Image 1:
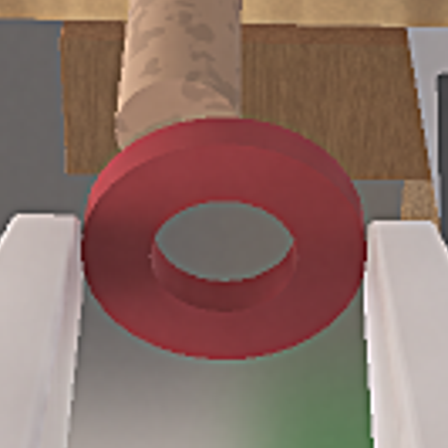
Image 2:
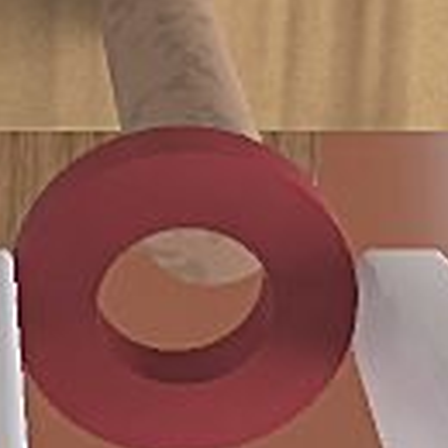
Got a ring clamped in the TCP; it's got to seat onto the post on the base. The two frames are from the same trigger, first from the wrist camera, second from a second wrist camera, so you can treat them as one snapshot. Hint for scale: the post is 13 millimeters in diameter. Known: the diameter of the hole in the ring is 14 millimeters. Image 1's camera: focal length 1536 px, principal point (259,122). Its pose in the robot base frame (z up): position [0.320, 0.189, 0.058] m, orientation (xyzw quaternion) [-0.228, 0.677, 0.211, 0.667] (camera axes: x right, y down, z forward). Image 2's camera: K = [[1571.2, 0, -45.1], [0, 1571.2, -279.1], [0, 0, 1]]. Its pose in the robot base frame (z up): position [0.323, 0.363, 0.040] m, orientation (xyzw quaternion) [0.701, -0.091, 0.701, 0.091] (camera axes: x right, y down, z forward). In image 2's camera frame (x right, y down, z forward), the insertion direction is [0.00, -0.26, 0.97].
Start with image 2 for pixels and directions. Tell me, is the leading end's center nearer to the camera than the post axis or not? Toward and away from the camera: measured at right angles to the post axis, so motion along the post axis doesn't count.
yes

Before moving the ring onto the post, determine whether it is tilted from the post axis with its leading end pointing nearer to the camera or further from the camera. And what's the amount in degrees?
further, 1°

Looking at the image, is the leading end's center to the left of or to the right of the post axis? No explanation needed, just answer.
left
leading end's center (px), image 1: (224,227)
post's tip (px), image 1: (178,131)
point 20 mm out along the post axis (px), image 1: (170,261)
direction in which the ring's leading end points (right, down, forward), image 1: [-0.01, -0.60, 0.80]
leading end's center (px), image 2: (177,275)
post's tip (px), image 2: (213,221)
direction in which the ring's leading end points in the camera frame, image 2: [0.00, -0.24, 0.97]
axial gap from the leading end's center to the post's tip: 11.9 mm
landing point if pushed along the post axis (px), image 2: (159,195)
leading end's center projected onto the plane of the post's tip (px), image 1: (225,153)

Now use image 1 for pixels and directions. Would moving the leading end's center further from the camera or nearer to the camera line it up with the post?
nearer
